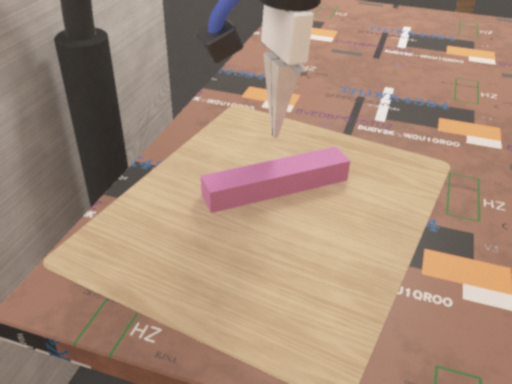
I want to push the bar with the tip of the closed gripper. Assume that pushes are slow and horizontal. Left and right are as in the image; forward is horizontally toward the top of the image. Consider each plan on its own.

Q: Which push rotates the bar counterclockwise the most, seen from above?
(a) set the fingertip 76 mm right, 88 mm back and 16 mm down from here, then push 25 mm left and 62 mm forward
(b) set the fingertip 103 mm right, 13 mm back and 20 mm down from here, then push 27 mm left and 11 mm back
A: (a)

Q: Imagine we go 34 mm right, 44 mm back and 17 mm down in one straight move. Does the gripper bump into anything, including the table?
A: Yes

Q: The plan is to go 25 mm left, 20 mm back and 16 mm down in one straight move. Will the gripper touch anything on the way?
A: No.

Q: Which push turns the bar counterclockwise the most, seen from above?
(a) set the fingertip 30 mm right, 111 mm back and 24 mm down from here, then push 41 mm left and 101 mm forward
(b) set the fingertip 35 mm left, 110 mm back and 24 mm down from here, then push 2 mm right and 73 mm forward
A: (a)

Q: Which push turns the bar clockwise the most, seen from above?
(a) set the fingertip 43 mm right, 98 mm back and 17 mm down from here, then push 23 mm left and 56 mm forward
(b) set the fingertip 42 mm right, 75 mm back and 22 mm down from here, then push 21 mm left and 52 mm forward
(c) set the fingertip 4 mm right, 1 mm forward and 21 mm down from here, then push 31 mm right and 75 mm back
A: (c)

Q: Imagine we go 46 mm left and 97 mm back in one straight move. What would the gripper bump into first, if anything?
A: Nothing
